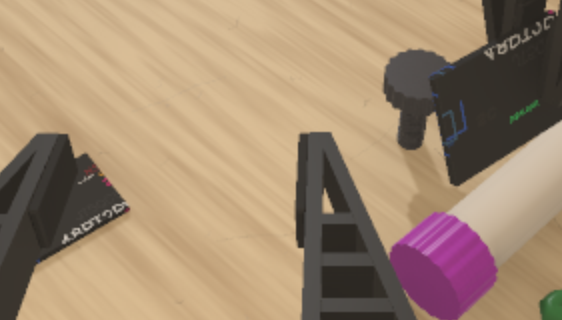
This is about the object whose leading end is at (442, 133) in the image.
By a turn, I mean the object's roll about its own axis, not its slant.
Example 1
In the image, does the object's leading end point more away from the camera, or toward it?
Toward
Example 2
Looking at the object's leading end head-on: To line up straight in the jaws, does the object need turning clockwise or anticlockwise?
Clockwise
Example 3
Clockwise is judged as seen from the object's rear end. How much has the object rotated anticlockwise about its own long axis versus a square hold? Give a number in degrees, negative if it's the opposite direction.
-17.9
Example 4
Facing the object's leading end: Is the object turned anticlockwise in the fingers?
Yes
